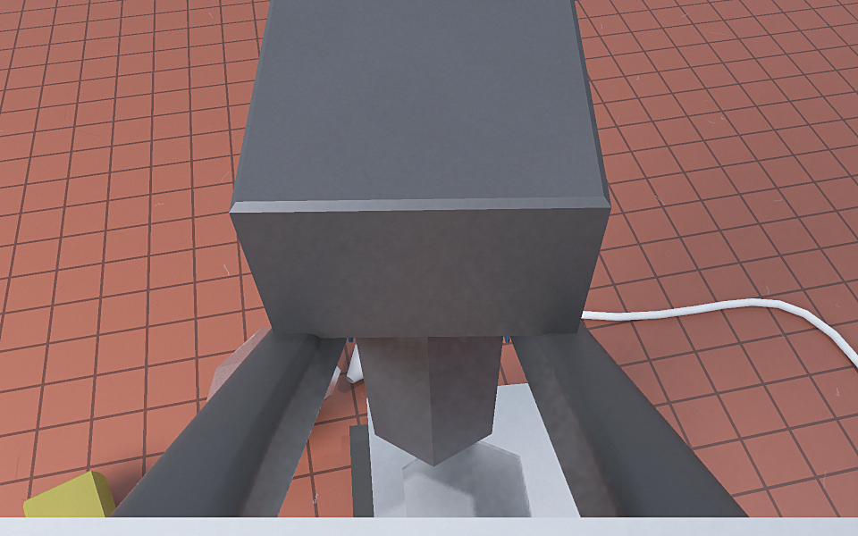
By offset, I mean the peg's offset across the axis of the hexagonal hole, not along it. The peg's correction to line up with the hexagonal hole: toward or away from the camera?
Toward
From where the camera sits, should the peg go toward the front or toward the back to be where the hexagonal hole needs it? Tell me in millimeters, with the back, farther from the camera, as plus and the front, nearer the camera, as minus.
-11.6 mm
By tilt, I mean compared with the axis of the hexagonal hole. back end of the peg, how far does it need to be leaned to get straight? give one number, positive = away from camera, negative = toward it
+4°
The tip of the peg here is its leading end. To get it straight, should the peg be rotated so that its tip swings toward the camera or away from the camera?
Toward the camera
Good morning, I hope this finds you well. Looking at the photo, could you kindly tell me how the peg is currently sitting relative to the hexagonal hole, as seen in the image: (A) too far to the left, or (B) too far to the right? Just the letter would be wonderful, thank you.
A
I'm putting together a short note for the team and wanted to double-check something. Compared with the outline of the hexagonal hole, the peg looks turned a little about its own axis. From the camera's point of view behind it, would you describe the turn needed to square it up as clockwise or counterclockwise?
Counterclockwise
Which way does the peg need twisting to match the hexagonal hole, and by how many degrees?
Counterclockwise, 6°
